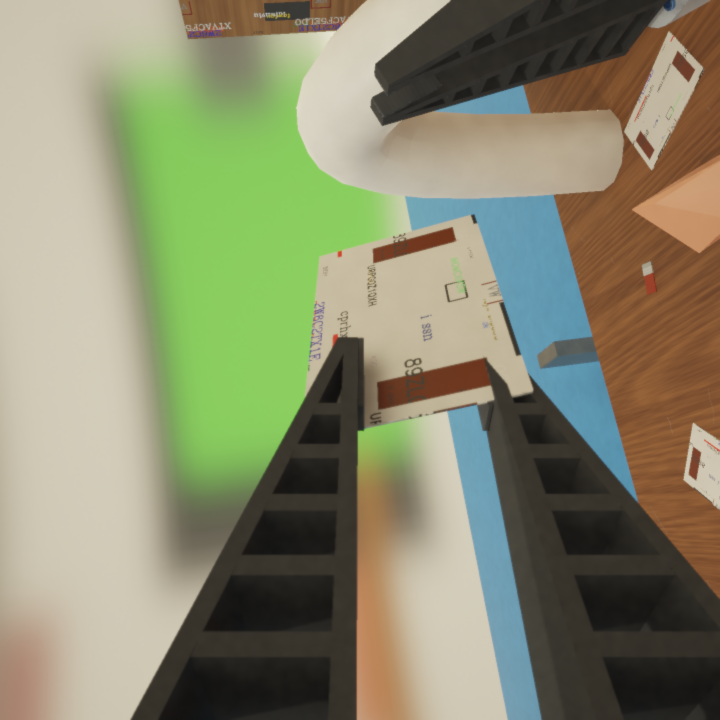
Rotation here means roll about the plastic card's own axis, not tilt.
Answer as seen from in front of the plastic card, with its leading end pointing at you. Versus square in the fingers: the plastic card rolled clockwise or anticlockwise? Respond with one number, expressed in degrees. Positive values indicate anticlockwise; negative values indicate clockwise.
-17

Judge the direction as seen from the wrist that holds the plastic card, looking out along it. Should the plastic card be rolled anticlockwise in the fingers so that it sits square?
no
